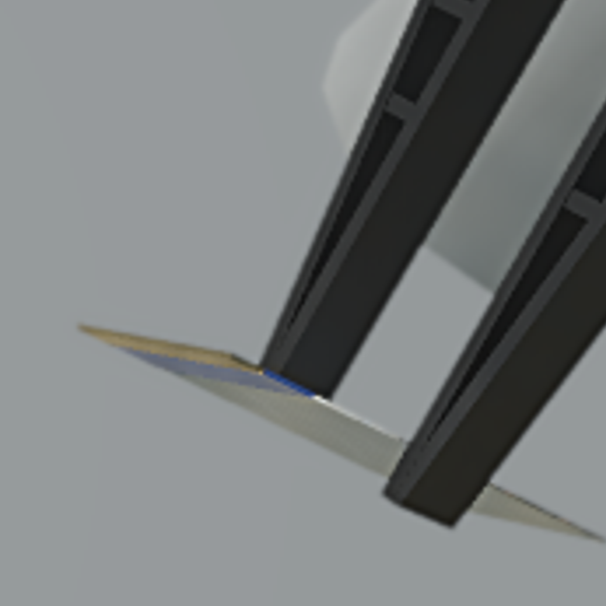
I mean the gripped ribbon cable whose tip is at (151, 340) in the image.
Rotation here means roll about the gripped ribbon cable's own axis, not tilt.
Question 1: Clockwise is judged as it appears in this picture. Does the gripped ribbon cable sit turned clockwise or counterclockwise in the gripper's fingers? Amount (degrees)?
15.4° counterclockwise
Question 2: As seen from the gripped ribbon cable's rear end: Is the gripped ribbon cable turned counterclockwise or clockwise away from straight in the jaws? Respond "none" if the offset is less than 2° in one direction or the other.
clockwise
